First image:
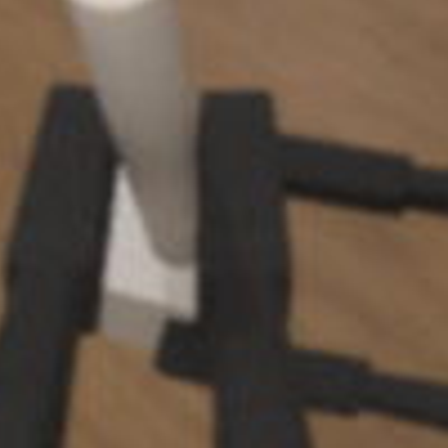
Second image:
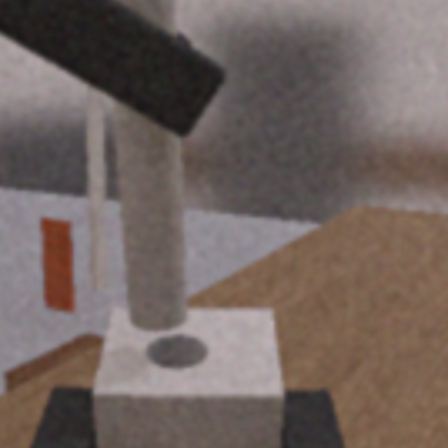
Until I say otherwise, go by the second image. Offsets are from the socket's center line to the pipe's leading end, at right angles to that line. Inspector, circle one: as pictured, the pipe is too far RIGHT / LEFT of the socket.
Left
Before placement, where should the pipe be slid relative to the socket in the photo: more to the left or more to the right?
It should be slid more to the right.
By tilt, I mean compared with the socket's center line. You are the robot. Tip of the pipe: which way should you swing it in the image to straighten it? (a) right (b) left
b
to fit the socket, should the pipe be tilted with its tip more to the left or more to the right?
left
